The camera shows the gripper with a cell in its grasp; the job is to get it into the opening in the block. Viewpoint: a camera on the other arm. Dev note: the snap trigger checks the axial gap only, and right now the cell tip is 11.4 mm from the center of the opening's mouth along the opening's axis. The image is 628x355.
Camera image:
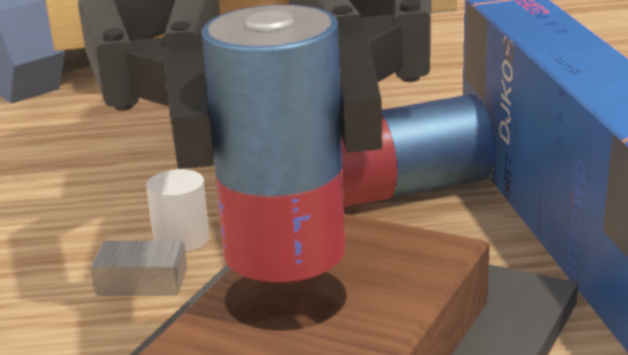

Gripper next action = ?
It's lined up and straight, so guide it straight in.
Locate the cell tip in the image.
(284, 251)
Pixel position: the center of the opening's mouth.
(285, 296)
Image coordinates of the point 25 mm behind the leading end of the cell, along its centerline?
(277, 144)
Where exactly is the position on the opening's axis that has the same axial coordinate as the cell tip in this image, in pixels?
(282, 251)
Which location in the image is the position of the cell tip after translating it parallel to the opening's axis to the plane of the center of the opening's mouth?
(287, 296)
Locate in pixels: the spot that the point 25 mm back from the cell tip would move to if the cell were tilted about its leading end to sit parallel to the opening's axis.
(277, 144)
